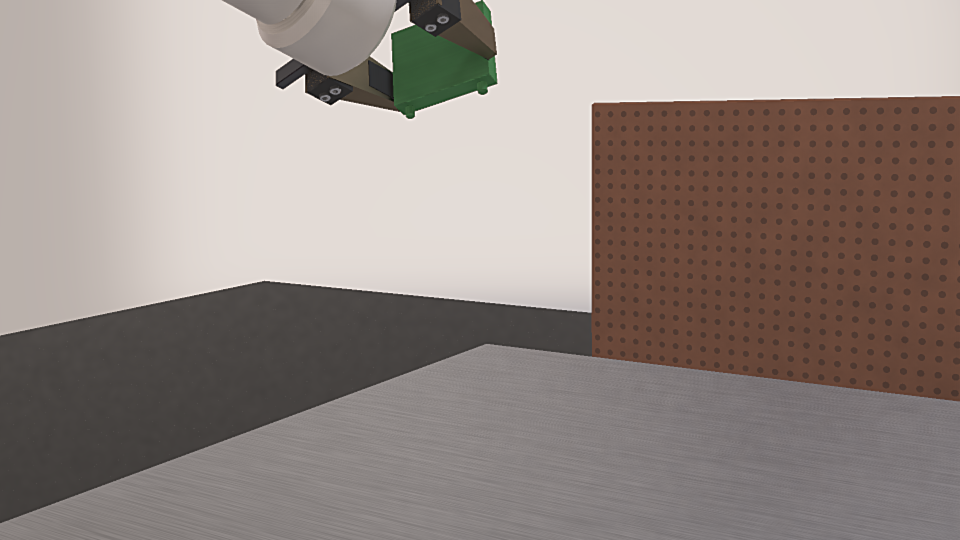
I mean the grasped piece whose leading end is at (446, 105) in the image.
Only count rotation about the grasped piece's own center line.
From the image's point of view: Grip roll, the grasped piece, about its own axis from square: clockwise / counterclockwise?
clockwise

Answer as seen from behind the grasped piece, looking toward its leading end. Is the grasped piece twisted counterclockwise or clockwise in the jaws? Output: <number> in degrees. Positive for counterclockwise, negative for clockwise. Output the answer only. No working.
17

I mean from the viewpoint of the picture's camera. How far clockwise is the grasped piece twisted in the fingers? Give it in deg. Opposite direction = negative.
17
